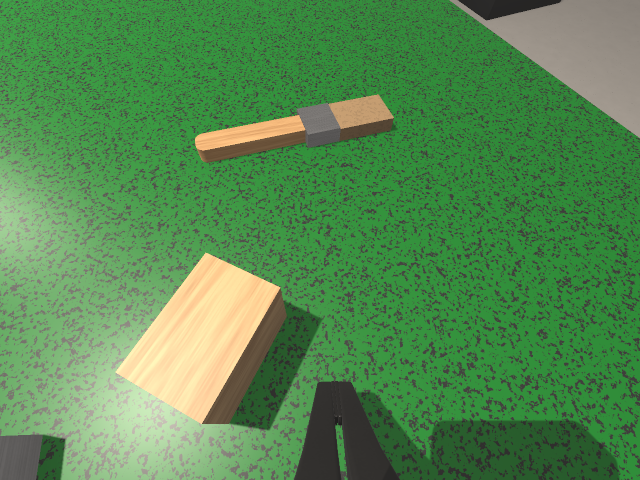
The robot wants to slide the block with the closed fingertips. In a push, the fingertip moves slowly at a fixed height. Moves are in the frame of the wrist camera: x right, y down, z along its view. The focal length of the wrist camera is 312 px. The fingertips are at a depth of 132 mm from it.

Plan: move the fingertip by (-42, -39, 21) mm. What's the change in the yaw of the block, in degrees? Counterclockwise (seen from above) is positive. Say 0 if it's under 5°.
36

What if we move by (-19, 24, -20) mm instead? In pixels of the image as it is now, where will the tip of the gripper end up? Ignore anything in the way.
(284, 477)

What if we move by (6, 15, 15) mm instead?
(346, 402)
